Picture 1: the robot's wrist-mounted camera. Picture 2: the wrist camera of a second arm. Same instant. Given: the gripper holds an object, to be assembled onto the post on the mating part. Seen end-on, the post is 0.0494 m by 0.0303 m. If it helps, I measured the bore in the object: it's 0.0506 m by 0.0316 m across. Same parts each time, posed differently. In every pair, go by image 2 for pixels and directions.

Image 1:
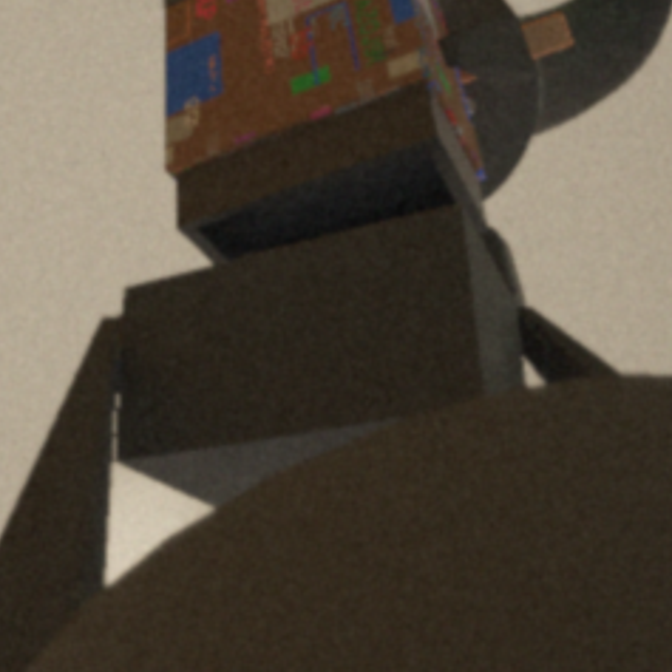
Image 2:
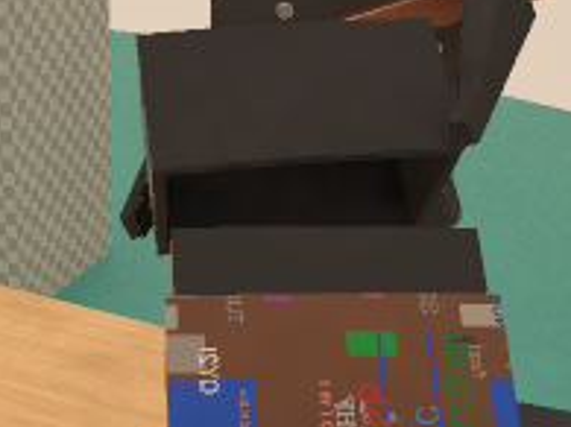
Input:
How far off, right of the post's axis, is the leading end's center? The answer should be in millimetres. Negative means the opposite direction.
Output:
-1.4

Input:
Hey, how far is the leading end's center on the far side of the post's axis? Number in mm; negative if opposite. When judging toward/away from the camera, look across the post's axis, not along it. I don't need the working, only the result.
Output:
8.7

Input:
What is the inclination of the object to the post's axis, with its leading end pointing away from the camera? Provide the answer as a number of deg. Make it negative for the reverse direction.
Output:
5
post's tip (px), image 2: [315, 270]
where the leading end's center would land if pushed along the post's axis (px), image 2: [310, 293]

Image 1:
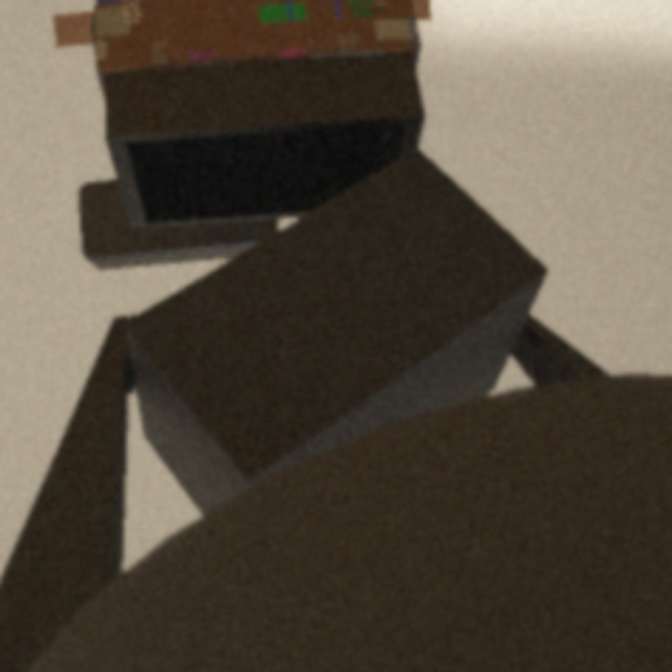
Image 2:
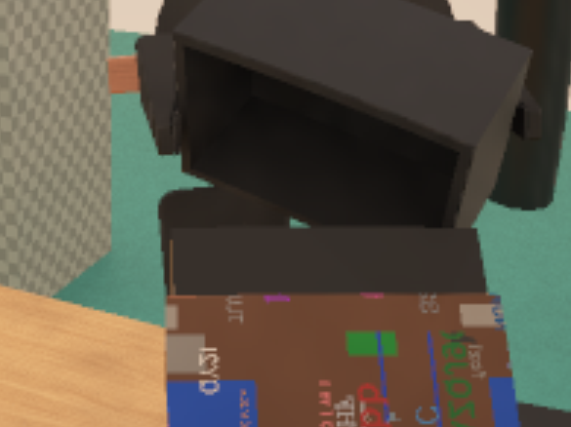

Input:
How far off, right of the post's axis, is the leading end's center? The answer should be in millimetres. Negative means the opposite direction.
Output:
1.2

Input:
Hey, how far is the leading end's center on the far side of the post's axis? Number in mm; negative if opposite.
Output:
-5.7

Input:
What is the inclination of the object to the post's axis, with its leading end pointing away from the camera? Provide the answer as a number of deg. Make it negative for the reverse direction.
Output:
-15
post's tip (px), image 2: [315, 270]
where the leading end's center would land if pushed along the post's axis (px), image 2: [321, 254]

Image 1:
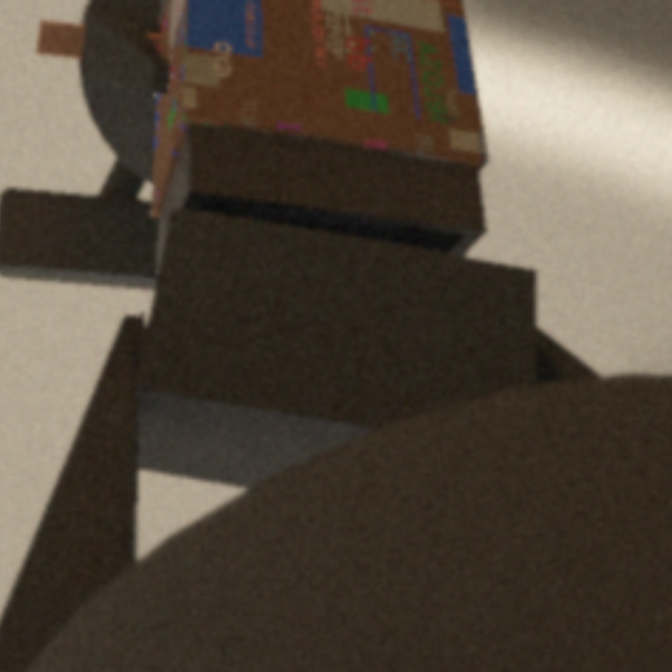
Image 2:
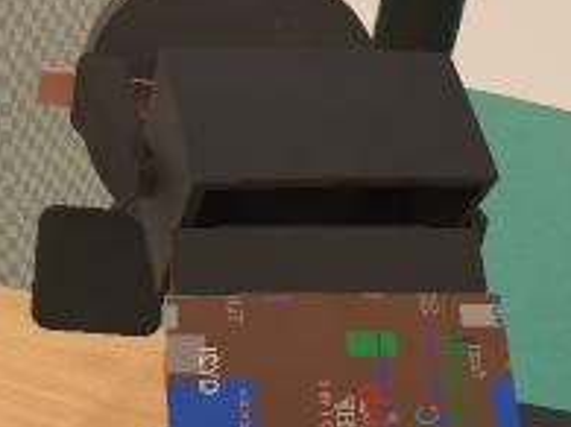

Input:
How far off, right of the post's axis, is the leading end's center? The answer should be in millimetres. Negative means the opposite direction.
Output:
2.2

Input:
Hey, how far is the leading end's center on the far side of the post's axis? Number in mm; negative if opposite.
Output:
3.3

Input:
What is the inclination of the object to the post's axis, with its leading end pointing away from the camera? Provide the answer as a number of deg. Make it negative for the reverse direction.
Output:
0
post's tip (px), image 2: [315, 270]
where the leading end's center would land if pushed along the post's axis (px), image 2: [329, 278]

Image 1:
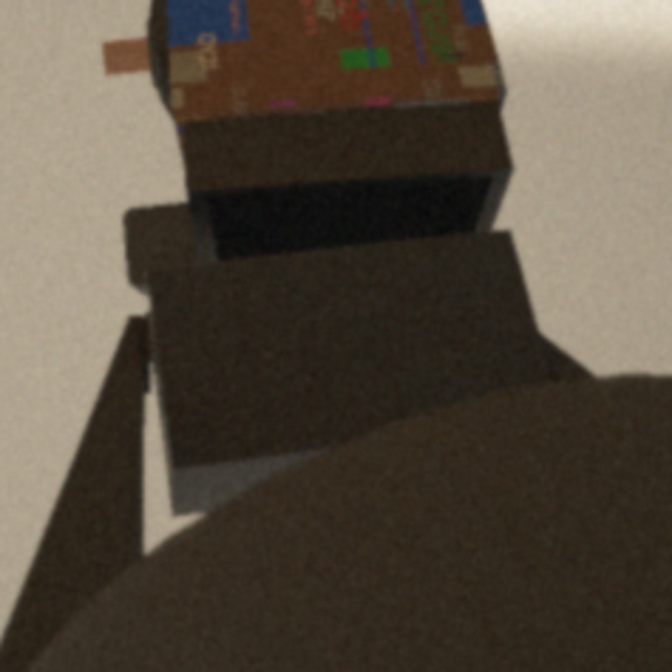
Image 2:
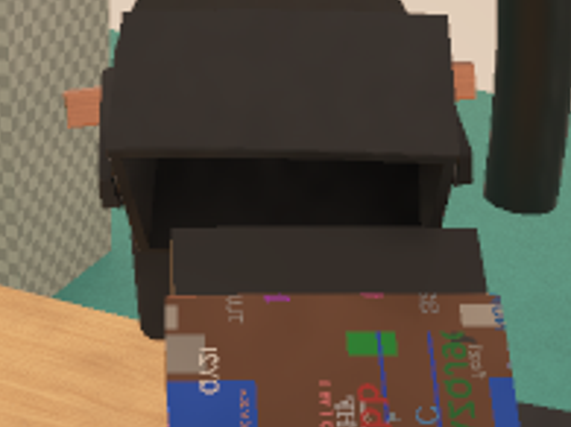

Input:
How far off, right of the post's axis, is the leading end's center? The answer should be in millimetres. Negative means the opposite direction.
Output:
-4.5

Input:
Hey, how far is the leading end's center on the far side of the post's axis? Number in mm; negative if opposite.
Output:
-6.5

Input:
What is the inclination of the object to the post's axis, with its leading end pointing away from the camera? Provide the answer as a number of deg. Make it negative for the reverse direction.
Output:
1
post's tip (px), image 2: [315, 270]
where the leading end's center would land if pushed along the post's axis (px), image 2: [287, 255]

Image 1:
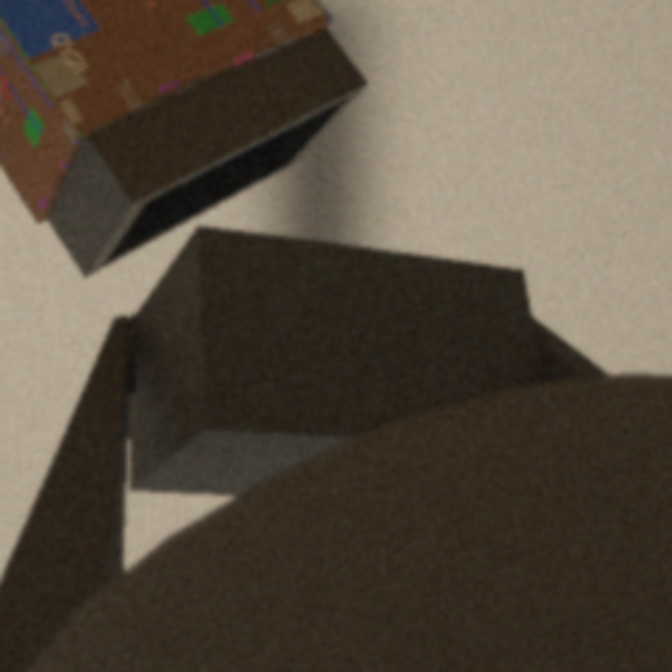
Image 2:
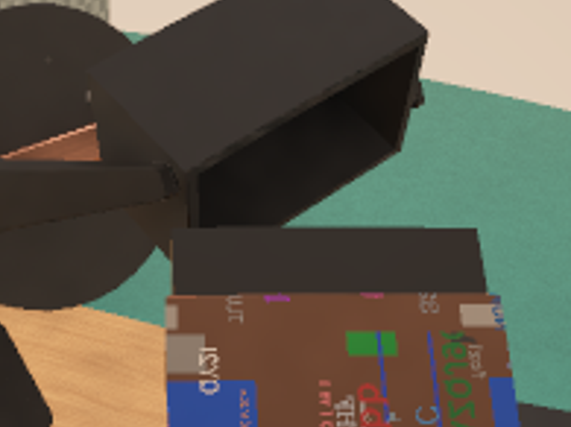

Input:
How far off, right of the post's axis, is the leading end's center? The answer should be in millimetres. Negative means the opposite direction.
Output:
0.8

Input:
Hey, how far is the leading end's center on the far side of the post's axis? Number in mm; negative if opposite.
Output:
2.5
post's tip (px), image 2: [315, 270]
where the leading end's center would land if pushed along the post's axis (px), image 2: [321, 276]

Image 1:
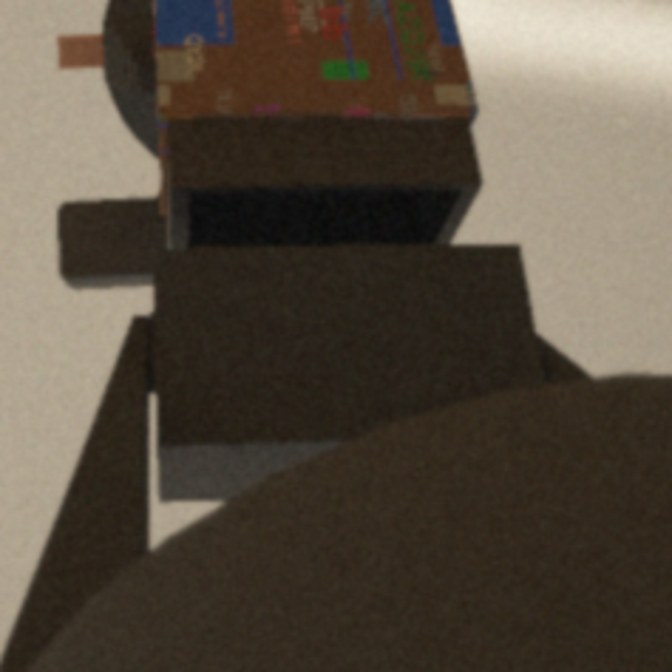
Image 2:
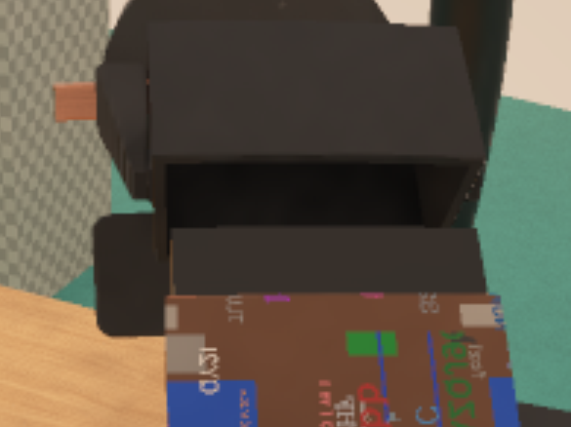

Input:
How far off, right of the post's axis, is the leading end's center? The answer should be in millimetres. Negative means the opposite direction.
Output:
0.0

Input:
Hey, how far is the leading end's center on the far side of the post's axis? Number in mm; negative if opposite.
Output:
0.0

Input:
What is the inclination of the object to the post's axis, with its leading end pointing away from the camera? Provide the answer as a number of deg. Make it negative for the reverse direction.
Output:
0
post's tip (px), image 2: [315, 270]
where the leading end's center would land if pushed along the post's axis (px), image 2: [315, 270]
